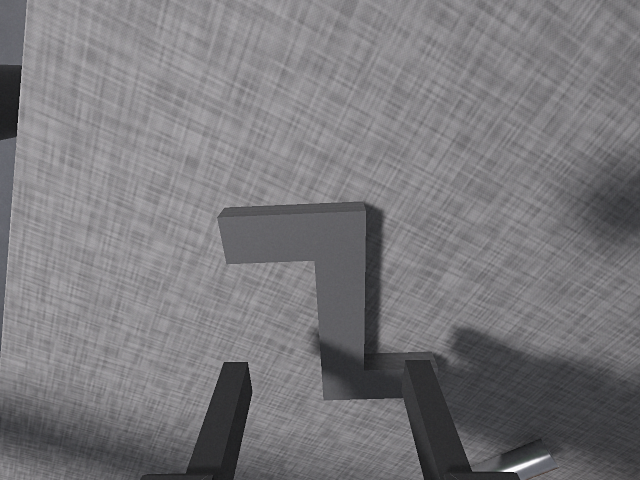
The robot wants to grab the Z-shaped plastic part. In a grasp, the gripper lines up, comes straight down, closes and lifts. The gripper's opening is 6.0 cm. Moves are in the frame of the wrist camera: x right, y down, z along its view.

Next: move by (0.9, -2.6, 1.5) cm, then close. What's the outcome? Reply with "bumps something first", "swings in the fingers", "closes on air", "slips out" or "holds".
closes on air
